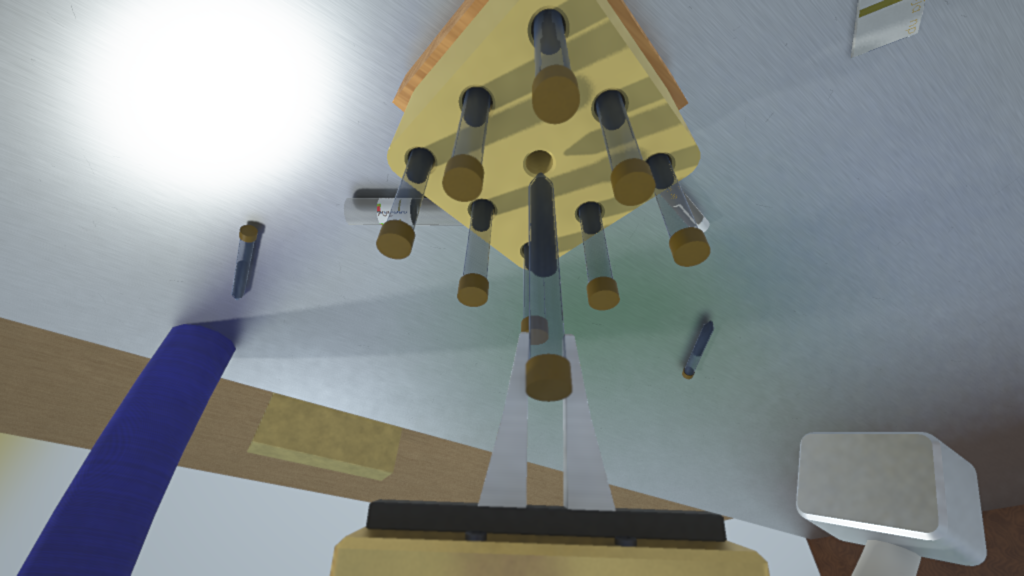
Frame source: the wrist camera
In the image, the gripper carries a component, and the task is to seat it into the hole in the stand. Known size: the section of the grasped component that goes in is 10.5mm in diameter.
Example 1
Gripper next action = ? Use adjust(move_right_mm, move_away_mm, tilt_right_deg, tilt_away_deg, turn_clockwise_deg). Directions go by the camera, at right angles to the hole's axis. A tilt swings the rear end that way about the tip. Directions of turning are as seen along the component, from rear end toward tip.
adjust(-0.4, 0.7, 0, 0, 0)
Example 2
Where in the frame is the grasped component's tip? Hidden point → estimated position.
(540, 175)
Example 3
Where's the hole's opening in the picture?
(539, 164)
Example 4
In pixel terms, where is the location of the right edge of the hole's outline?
(553, 163)
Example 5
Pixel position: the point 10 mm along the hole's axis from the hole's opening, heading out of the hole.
(539, 176)
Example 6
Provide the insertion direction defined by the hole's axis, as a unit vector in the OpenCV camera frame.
[0.02, -0.74, 0.67]
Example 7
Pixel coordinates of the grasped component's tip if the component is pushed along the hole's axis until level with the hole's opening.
(540, 162)
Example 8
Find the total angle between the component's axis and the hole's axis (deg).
0
